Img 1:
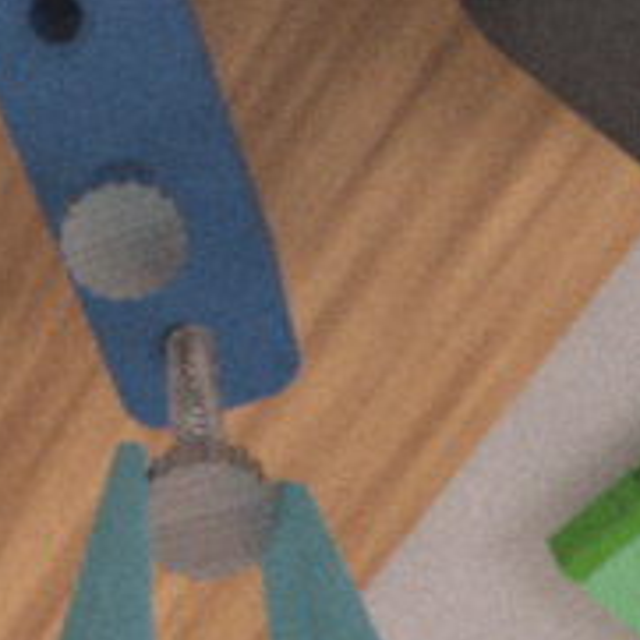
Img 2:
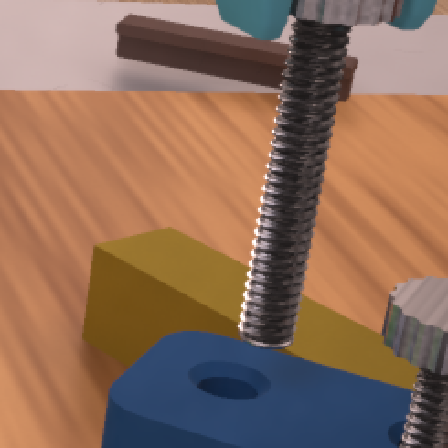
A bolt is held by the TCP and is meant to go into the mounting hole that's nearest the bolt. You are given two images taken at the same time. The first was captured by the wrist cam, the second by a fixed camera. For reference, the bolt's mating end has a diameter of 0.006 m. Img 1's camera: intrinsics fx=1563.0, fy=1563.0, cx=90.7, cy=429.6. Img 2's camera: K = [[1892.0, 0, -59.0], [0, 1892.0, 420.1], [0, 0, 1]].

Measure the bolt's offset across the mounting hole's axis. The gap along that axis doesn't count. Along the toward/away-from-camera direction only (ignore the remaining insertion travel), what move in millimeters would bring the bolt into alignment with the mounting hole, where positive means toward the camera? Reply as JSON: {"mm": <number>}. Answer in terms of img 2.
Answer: {"mm": -2.7}
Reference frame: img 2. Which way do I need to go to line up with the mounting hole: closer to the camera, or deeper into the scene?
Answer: Deeper into the scene.
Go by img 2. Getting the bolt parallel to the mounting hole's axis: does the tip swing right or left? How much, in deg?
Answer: 0°
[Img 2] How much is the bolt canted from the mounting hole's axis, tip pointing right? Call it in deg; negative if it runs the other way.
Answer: 0
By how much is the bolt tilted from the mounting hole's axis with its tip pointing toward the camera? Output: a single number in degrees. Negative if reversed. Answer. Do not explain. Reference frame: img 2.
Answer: 0
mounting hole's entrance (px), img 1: (184, 351)
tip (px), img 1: (190, 345)
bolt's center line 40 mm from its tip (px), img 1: (206, 520)
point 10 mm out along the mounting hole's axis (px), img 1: (187, 387)
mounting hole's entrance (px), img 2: (229, 379)
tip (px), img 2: (265, 338)
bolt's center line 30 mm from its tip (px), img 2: (315, 62)
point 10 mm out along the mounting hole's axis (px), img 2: (243, 296)
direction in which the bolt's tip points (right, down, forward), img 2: [-0.08, 0.88, 0.47]
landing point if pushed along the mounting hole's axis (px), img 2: (255, 395)
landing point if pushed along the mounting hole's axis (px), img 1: (188, 322)
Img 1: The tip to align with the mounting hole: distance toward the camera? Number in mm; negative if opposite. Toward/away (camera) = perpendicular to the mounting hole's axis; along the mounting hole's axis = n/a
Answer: -4.0
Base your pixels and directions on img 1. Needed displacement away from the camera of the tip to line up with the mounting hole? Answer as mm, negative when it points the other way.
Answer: 4.0
